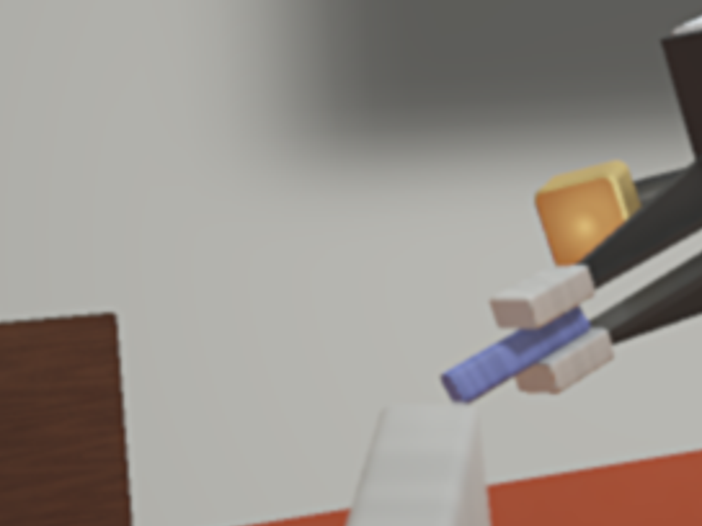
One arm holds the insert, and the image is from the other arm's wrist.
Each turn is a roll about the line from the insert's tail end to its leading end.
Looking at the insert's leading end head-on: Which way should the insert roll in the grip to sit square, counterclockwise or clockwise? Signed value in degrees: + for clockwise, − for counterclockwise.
19

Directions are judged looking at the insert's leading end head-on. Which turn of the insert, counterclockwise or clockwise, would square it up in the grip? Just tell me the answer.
Clockwise

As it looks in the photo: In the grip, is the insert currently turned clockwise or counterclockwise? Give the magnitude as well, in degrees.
Counterclockwise, 19°
